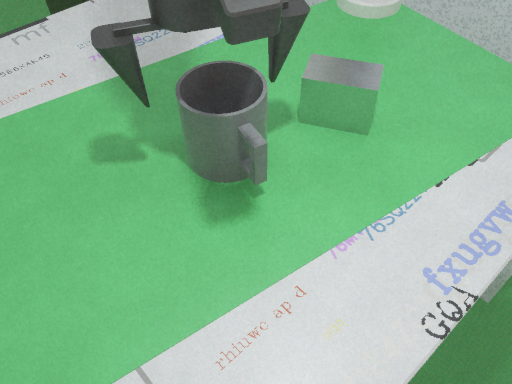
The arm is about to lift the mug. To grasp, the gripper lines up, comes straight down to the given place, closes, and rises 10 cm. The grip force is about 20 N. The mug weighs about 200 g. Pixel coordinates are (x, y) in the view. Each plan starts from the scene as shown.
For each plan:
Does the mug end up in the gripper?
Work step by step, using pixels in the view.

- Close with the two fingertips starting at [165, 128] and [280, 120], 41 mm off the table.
Way in: clear.
The fingers overlap it by 38 mm from their tips.
Width at the pads: 77 mm
Once gripped, the pads press on it head-on.
Weight: about 200 g
Center of mass: [227, 131], 5 mm horizontally from the middle of where it's gripped
The pads can hold that.
Answer: Yes

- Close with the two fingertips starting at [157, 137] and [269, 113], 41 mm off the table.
Way in: clear.
The fingers overlap it by 39 mm from their tips.
Width at the pads: 77 mm
Once gripped, the pads press on it head-on.
Weight: about 200 g
Center of mass: [227, 131], 5 mm horizontally from the middle of where it's gripped
The pads can hold that.
Answer: Yes

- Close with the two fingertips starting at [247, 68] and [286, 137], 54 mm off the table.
Way in: clear.
The fingers overlap it by 25 mm from their tips.
They meet a corner or a slope.
That's too steep for friction to hold.
Answer: No

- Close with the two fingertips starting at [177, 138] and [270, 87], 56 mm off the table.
Way in: clear.
The fingers overlap it by 23 mm from their tips.
Width at the pads: 77 mm
Once gripped, the pads press on it about 10° from head-on.
Weight: about 200 g
Center of mass: [227, 131], 0 mm horizontally from the middle of where it's gripped
The pads can hold that.
Answer: Yes

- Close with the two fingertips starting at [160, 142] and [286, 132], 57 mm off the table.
Way in: clear.
The fingers overlap it by 23 mm from their tips.
Width at the pads: 35 mm
Once gripped, the pads press on it head-on.
Weight: about 200 g
Center of mass: [227, 131], 32 mm horizontally from the middle of where it's gripped
The pads can hold that.
Answer: Yes

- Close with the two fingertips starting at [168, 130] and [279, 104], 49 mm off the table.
Way in: clear.
The fingers overlap it by 30 mm from their tips.
Width at the pads: 78 mm
Once gripped, the pads press on it head-on.
Weight: about 200 g
Center of mass: [227, 131], 5 mm horizontally from the middle of where it's gripped
The pads can hold that.
Answer: Yes
